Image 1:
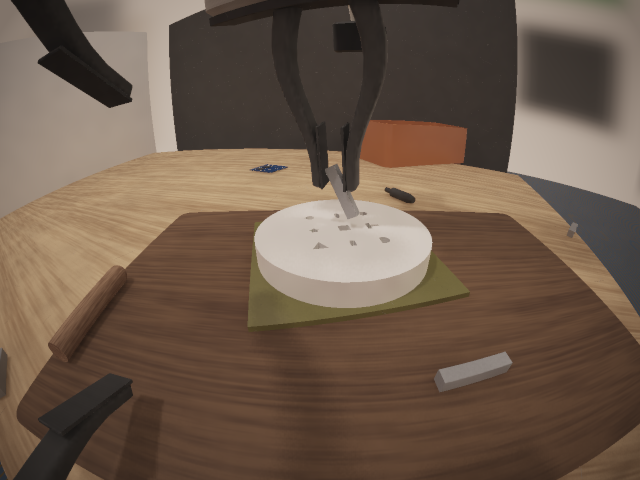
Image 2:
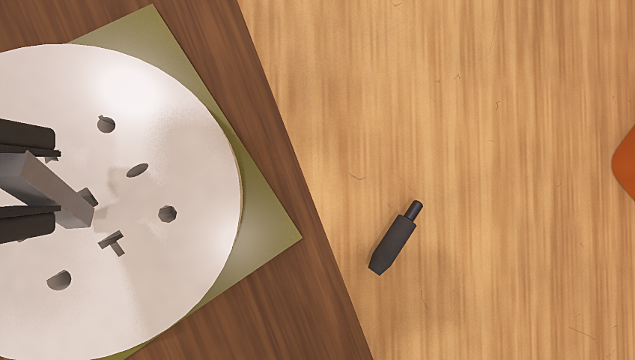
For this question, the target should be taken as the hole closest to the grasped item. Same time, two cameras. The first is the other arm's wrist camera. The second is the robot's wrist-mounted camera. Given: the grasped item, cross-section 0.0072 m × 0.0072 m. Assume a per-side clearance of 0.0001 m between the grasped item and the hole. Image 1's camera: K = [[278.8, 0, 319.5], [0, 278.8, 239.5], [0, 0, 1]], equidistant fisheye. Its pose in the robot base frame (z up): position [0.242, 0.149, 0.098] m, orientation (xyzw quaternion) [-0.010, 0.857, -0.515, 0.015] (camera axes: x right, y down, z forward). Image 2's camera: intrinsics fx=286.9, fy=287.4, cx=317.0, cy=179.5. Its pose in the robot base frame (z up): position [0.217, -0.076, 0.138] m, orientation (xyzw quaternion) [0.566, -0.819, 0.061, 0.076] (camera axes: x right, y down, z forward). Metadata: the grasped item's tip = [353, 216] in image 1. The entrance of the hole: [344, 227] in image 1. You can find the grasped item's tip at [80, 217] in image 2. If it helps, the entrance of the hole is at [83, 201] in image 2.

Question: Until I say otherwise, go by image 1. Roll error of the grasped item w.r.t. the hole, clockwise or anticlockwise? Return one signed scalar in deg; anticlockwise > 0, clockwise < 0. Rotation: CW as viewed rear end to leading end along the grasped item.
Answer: -30

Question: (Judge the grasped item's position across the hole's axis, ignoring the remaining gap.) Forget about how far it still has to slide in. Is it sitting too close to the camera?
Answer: No

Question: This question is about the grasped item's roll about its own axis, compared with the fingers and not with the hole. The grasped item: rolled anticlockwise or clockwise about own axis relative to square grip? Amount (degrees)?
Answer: anticlockwise, 2°

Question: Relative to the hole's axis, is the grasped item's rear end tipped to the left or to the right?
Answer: left

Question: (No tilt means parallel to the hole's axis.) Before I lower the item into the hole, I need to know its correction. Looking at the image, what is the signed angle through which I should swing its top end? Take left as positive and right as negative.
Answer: -26°

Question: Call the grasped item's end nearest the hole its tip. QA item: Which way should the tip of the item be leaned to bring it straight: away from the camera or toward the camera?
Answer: The tip should be leaned 11° away from the camera.

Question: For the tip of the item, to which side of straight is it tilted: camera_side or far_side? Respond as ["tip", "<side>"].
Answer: ["tip", "camera_side"]

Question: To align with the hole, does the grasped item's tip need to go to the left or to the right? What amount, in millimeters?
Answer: left, 6 mm
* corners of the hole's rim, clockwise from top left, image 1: [337, 226], [348, 225], [351, 229], [339, 230]
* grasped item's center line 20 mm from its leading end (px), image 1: [340, 187]
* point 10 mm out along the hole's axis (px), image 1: [344, 213]
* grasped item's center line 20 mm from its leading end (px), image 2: [44, 191]
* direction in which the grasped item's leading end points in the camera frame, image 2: [-0.21, 0.48, 0.85]
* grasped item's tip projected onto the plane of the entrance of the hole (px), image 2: [93, 215]
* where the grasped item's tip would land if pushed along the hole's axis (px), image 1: [353, 227]

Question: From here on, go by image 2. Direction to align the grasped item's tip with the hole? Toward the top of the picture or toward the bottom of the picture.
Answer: up

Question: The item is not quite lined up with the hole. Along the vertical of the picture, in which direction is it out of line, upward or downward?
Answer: Downward
